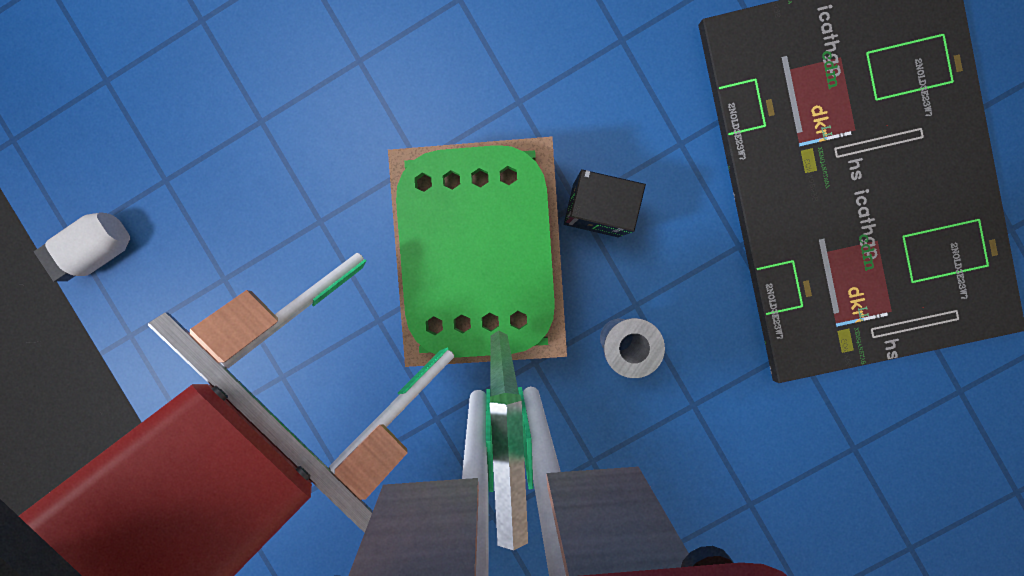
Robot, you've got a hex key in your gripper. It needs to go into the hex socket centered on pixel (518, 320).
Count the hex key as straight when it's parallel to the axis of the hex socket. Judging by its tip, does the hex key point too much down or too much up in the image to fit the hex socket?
up

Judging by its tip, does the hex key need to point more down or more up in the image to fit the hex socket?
down

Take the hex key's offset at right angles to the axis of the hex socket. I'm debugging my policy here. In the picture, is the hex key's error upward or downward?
Downward

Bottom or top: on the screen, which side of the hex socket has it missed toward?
bottom

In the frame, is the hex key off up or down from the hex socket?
down

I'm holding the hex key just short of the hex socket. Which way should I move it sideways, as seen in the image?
Right.

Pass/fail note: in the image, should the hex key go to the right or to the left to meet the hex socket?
To the right

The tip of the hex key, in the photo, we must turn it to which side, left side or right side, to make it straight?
right

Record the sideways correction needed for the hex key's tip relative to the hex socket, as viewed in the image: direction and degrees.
Right, 4°
